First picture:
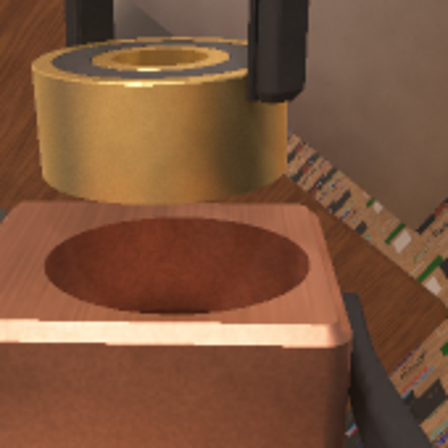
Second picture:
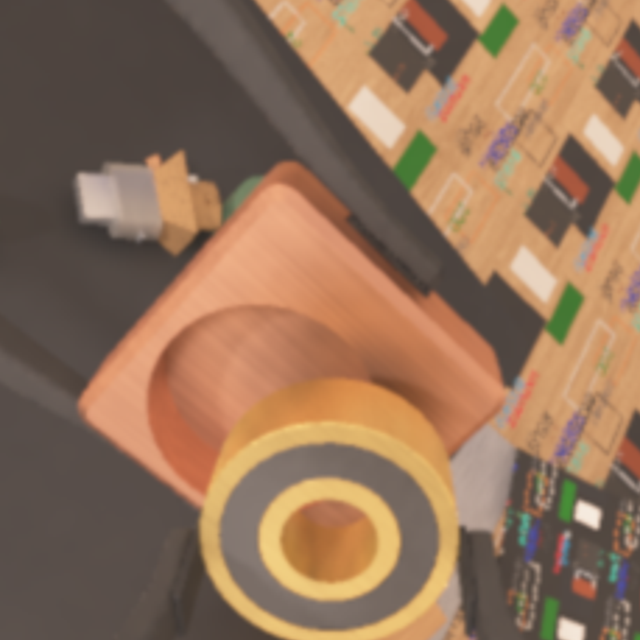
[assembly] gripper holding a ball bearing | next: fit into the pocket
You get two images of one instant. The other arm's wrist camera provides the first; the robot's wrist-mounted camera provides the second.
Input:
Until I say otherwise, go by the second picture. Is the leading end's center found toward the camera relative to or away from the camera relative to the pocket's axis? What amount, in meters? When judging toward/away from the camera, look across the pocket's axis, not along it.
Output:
Away, 0.0071 m
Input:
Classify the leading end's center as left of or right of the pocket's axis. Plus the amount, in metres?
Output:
Right, 0.0169 m
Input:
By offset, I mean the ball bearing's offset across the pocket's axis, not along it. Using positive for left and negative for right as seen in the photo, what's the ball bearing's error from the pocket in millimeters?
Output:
-16.9 mm
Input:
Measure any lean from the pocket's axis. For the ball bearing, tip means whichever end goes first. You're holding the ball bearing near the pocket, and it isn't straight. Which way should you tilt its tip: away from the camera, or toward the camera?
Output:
toward
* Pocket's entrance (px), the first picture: (177, 259)
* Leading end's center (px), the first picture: (164, 164)
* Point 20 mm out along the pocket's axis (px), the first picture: (176, 150)
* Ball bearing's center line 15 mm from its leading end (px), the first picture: (161, 87)
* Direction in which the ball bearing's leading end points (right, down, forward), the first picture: [0.02, 0.92, 0.40]
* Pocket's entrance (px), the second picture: (261, 415)
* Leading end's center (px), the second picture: (334, 488)
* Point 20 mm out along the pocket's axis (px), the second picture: (250, 461)
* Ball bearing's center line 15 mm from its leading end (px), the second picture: (330, 526)
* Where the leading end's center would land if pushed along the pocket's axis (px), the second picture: (337, 459)
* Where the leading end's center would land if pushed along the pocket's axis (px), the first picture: (165, 226)
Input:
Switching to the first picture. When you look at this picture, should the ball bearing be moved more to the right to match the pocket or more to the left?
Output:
right
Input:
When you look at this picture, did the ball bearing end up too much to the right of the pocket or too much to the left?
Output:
left
